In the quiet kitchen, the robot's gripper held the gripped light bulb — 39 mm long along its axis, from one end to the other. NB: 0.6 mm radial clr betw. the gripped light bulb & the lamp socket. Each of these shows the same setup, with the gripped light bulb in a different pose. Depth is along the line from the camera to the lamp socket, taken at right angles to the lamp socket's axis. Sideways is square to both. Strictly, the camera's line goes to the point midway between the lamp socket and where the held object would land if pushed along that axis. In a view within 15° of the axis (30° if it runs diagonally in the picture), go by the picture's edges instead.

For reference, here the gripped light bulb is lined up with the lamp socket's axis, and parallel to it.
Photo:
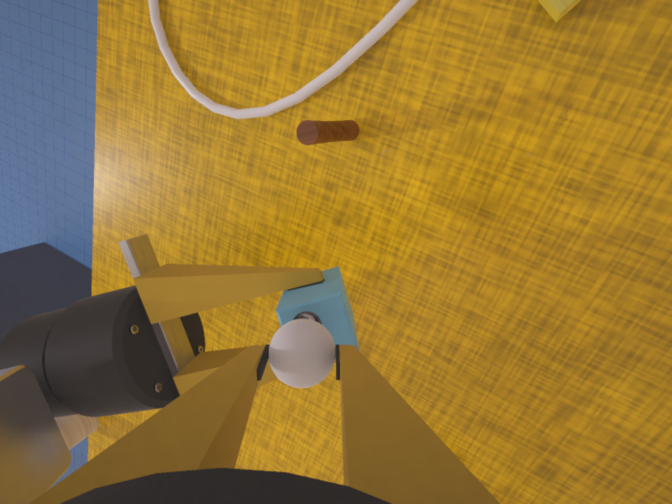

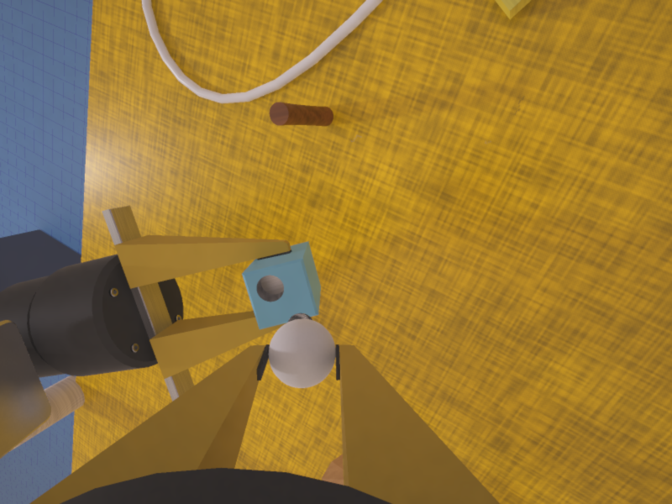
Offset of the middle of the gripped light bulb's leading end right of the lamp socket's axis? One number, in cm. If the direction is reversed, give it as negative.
1.9

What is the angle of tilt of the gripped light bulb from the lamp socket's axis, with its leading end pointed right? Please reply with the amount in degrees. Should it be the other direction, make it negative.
-6

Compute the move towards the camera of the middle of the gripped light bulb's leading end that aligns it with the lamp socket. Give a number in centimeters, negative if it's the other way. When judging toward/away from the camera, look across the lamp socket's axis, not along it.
0.5
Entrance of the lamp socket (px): (270, 288)
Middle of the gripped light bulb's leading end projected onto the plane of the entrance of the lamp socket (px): (303, 310)
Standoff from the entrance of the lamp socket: 1.9 cm

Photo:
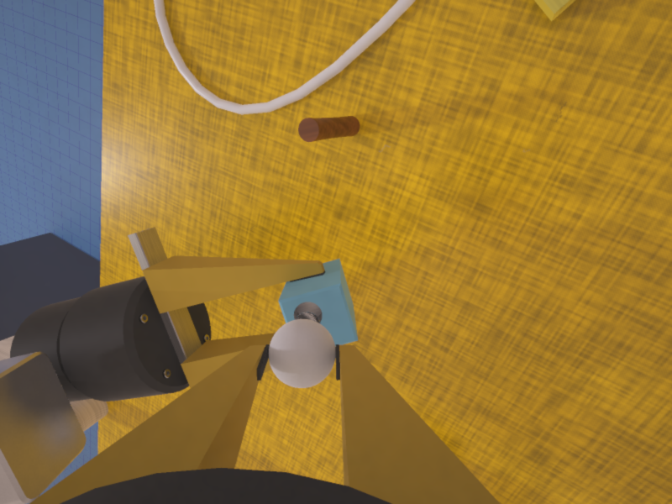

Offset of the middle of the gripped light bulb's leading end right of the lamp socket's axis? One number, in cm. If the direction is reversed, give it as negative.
0.0

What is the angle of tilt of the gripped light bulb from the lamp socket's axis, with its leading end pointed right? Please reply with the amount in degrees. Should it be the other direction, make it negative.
0

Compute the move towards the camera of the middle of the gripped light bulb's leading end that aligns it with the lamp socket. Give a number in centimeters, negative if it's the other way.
0.0
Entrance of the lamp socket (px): (308, 315)
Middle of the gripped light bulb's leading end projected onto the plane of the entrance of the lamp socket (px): (308, 316)
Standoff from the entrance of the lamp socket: 0.9 cm

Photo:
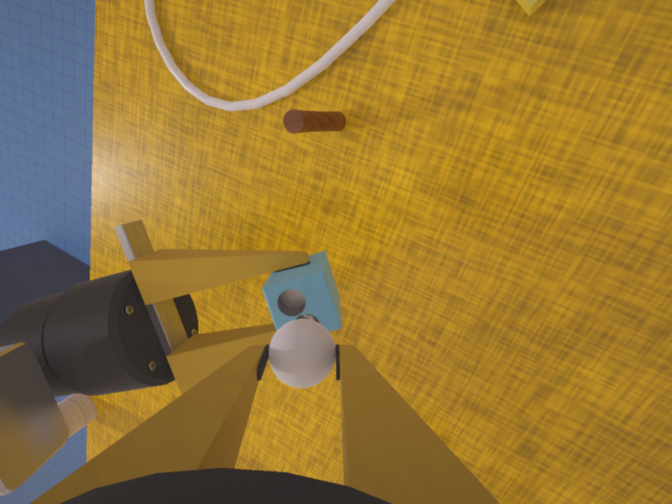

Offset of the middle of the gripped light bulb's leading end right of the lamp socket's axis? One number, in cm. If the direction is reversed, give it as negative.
0.9

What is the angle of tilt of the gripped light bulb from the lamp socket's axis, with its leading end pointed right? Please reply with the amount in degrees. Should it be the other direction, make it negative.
0

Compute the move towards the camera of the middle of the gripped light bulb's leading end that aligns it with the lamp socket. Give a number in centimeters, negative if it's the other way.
0.5
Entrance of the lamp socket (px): (291, 302)
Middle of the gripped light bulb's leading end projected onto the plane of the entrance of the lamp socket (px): (308, 316)
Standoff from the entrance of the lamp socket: 1.1 cm

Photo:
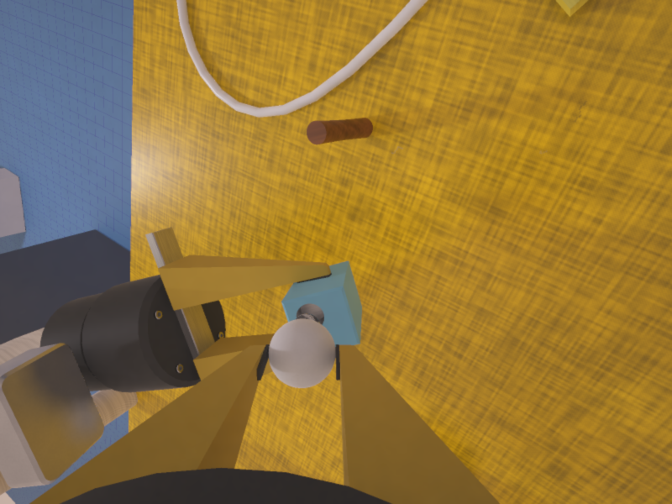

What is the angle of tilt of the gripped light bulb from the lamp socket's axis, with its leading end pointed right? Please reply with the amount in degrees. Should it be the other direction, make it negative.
-5

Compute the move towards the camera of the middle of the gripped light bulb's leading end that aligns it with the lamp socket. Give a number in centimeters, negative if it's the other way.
0.0
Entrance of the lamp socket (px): (310, 317)
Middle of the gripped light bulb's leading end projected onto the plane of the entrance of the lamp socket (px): (310, 316)
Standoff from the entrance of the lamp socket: 1.1 cm

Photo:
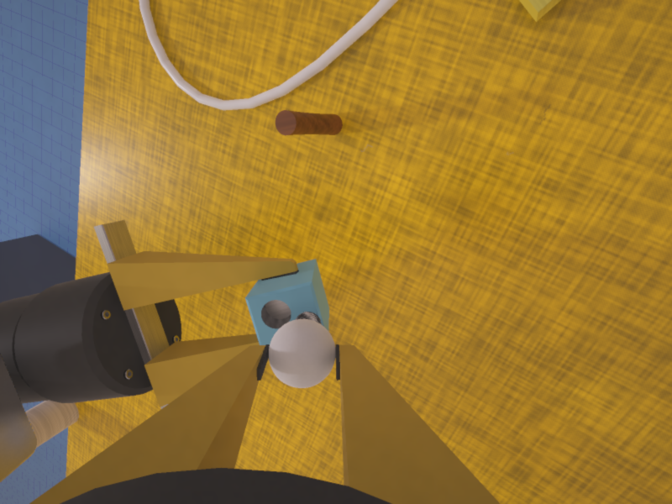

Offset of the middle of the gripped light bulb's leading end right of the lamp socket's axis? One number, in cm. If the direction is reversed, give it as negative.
1.4

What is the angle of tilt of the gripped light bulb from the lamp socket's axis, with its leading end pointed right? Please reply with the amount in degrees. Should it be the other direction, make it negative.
1

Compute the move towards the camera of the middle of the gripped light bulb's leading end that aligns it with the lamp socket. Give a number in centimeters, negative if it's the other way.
0.0
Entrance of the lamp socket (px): (276, 314)
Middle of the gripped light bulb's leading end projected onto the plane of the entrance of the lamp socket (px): (308, 323)
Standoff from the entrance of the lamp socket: 0.0 cm

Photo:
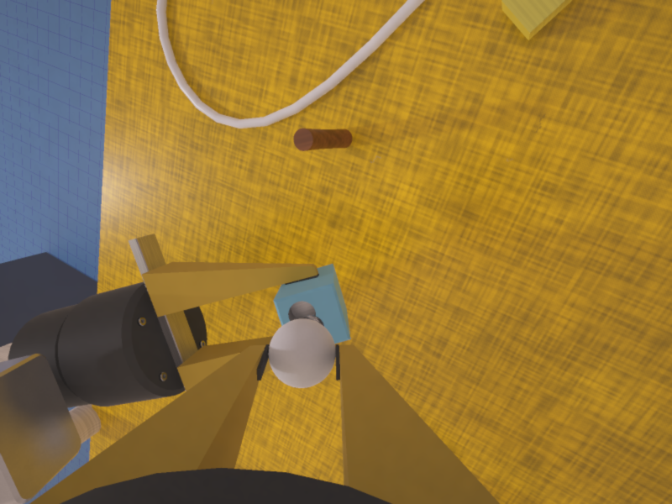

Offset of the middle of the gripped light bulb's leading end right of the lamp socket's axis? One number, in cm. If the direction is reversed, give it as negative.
0.5

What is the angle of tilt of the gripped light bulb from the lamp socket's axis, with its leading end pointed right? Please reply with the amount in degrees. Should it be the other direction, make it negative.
4
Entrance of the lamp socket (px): (302, 314)
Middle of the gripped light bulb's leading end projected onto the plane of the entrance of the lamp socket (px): (313, 316)
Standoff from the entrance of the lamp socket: 1.6 cm

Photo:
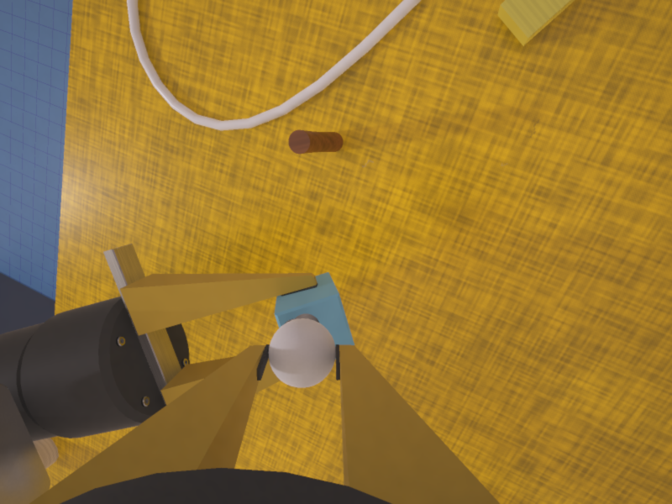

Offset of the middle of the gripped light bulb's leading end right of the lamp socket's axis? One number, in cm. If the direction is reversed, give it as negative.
-0.5

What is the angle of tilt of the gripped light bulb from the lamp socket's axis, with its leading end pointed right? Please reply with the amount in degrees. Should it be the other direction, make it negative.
-6

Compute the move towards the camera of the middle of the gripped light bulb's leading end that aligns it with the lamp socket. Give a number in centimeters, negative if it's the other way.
0.0
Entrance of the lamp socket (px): (305, 328)
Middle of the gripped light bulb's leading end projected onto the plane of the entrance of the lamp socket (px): (294, 329)
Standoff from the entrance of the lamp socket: 0.3 cm
